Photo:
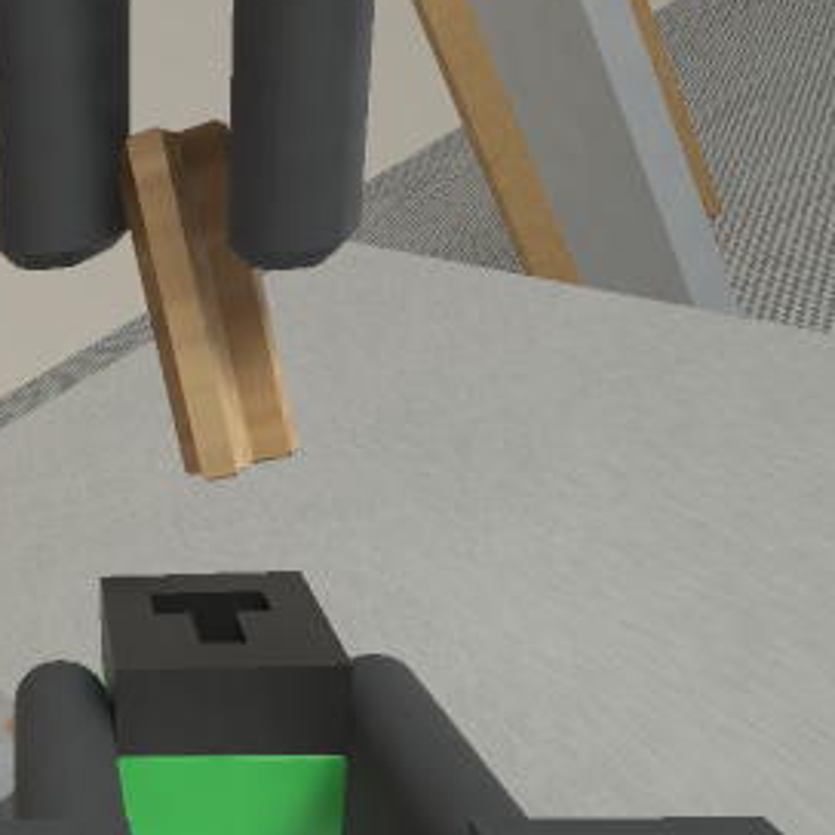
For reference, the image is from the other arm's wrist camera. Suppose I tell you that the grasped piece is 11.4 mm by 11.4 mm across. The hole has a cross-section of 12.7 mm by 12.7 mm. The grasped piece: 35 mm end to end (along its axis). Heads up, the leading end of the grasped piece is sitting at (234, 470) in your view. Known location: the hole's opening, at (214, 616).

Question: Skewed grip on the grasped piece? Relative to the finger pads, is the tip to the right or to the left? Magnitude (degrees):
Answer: 16 deg right

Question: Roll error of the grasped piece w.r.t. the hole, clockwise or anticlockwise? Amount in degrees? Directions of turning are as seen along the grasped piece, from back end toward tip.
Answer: 22 deg clockwise

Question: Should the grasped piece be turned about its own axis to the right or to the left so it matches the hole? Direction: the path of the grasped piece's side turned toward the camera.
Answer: right

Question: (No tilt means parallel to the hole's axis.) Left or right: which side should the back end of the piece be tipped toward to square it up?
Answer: Right

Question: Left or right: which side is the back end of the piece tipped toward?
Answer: Left

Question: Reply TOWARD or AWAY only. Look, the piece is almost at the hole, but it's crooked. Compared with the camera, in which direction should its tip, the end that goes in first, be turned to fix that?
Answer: AWAY
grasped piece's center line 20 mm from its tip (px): (192, 283)
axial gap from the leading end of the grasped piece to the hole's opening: 16.7 mm
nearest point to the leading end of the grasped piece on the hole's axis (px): (217, 473)
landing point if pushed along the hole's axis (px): (230, 613)
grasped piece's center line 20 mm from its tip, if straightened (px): (239, 279)
